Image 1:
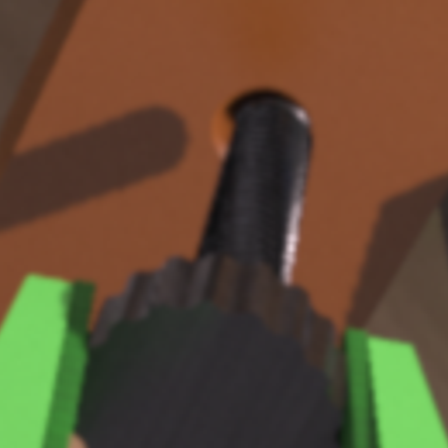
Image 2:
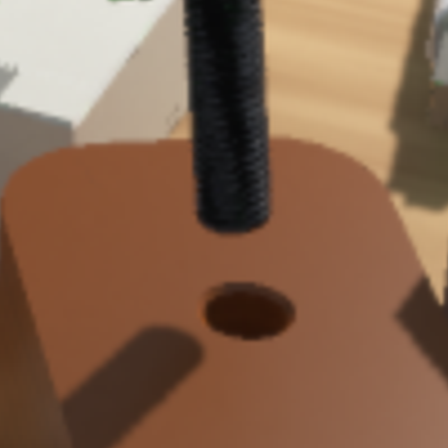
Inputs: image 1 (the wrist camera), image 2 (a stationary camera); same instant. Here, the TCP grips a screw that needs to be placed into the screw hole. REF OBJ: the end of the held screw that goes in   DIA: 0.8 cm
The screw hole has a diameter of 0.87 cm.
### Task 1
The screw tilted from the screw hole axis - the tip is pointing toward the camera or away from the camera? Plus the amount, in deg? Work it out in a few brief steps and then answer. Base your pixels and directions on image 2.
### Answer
Tip at [233, 214]
20 mm back along its center line: [225, 48]
If it were straight, that would be at [251, 45]
The difference has a component of 3.9 px toward the camera
At about 5.18 px/mm, that's 3.9 / 5.18 = 0.8 mm
Its tail end leans asin(0.8 / 20) = 2° that way, so its tip points away from the camera
Answer: 2 deg away
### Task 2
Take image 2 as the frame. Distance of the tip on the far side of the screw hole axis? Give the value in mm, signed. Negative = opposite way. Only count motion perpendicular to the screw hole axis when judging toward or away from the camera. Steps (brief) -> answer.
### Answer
Image 2: tip at [233, 214], screw hole at [246, 310]
Image 1: tip at [273, 135], screw hole at [261, 130]
Let g be the gap along the axis, d the offset away from image 2's camera, and s the offset to the right in image 2
s ≈ -2.2 mm
In image 2 it looks 9.4 mm out along the axis: 0.82 g + 0.57 d = 9.4
In image 1 it looks 0.4 mm out along the axis: 0.52 g - 0.64 d + 0.56 s = 0.4
Solving: g = 8.5 mm, d = 4.3 mm
Answer: 4.3
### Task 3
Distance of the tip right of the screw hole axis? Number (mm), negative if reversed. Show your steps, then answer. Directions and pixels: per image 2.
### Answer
Tip at [233, 214], screw hole at [246, 310]
Gap along the axis ≈ 8.5 mm
Pushed straight in, it lands at [226, 284]
Its miss has a component of 22.1 px left
Scale that way ≈ 9.81 px/mm
Offset = 22.1 / 9.81 = 2.3 mm
Answer: -2.3
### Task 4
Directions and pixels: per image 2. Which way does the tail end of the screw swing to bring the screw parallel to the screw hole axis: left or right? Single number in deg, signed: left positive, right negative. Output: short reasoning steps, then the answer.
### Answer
Tip at [233, 214]
20 mm back along its center line: [225, 48]
If it were straight, that would be at [251, 45]
The difference has a component of 25.4 px left
At about 10.07 px/mm, that's 25.4 / 10.07 = 2.5 mm
Its tail end leans asin(2.5 / 20) = 7° that way, so its tip points right
Answer: -7
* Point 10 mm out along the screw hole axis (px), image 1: [261, 186]
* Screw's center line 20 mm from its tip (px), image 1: [244, 253]
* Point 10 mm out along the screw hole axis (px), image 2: [254, 227]
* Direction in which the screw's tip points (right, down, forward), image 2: [0.04, 0.89, 0.46]
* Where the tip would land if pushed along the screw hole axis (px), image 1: [272, 89]
